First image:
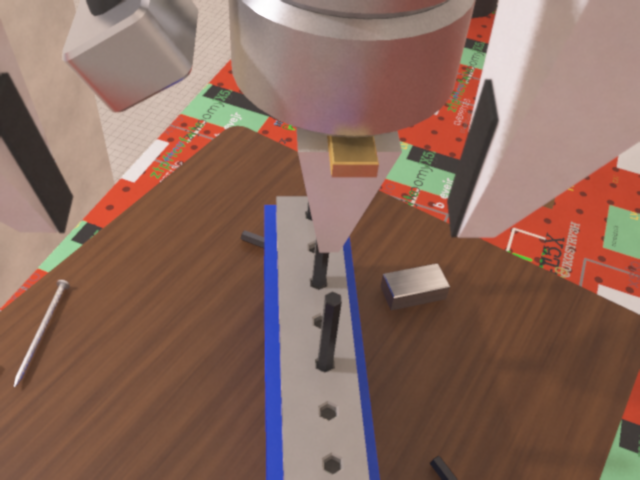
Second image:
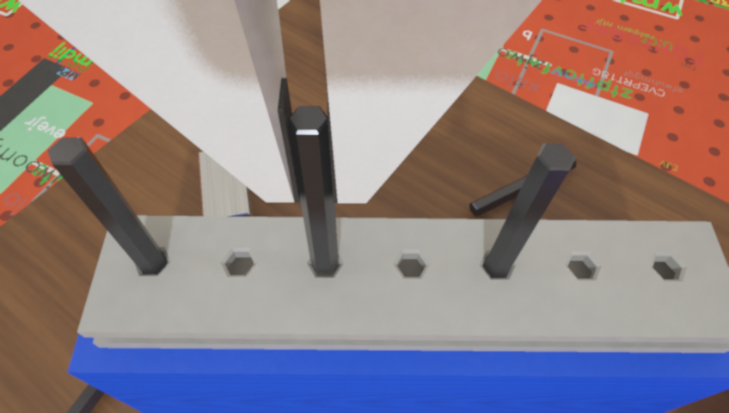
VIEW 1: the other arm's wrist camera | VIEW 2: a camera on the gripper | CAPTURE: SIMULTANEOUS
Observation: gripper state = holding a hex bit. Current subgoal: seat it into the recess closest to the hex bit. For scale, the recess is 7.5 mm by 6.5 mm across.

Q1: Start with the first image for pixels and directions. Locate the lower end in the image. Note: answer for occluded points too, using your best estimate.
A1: (318, 281)

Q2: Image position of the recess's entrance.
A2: (318, 282)

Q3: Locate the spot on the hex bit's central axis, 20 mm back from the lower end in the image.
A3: (321, 253)

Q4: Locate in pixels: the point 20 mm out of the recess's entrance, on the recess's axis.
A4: (321, 254)

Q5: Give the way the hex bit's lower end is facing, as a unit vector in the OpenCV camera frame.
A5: [-0.07, 0.67, 0.74]

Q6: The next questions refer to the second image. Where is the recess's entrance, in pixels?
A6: (325, 263)

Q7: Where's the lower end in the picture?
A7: (324, 262)

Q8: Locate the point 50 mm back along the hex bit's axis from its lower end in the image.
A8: (309, 132)

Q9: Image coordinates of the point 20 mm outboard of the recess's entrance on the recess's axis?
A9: (320, 223)

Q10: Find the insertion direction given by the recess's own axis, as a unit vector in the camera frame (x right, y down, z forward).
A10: [-0.01, 0.52, 0.85]

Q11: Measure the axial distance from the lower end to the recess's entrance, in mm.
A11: 0.2 mm

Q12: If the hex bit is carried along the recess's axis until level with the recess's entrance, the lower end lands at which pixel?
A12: (324, 262)

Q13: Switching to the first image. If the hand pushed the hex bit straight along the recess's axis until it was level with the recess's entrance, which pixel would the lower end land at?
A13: (318, 282)
